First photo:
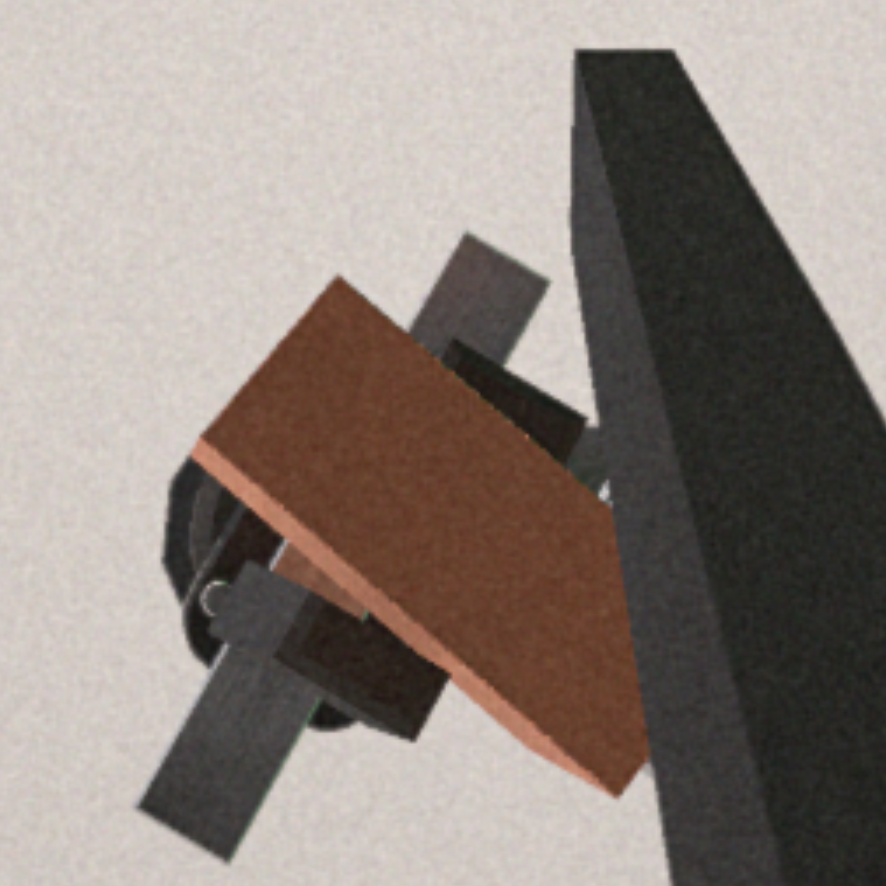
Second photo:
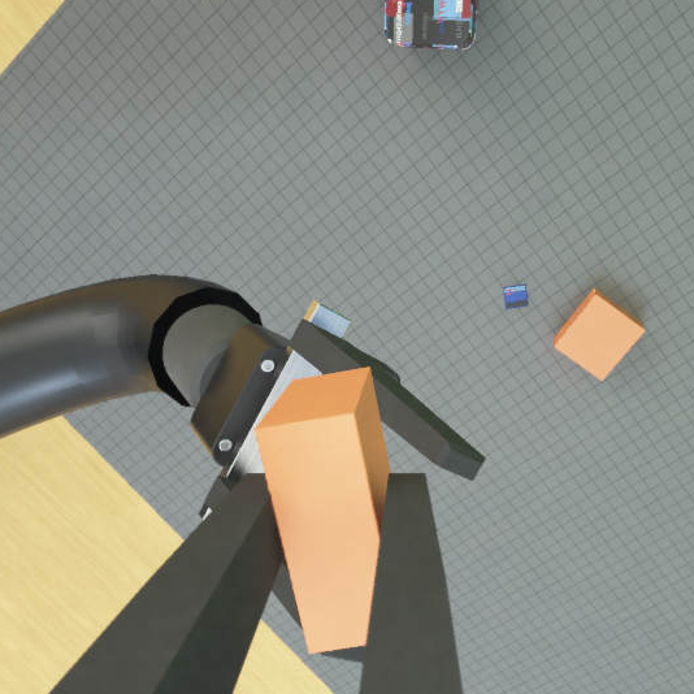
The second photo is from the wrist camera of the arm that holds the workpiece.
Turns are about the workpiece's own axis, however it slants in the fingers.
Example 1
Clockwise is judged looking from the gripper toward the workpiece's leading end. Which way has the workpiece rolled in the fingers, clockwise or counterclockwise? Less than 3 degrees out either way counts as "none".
counterclockwise

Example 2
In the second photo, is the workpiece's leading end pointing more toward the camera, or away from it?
away

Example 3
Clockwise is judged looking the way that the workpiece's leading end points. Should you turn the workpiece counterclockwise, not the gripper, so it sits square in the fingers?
no

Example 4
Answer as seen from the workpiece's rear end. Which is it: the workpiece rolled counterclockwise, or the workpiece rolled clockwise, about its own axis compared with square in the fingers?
counterclockwise
